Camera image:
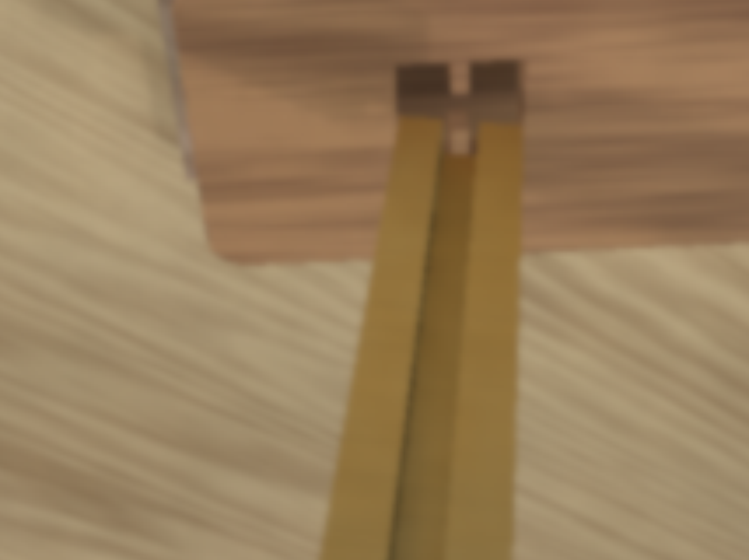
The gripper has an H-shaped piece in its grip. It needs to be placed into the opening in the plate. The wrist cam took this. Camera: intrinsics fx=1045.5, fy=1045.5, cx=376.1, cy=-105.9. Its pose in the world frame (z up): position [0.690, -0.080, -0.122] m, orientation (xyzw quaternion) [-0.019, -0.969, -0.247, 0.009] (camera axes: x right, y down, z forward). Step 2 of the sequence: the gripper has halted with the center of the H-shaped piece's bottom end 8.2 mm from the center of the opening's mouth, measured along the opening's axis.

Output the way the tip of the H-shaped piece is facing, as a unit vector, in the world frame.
[-0.17, 0.00, -0.99]
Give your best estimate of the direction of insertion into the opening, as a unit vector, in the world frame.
[0.00, 0.00, -1.00]
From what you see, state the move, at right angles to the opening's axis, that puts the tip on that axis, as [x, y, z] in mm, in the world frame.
[-0.8, 0.4, 0.0]
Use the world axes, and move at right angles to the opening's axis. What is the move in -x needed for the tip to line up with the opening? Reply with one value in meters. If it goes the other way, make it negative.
+0.0008
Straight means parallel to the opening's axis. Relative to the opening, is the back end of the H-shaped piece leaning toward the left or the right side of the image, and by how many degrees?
Toward the left side, 9 degrees
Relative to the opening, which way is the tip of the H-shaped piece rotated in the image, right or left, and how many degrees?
Right, 9 degrees
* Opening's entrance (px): (460, 113)
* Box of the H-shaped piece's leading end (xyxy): [400, 114, 522, 213]
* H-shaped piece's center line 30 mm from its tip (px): (432, 446)
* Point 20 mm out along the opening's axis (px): (482, 260)
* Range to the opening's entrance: 11.4 cm
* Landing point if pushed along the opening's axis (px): (452, 110)
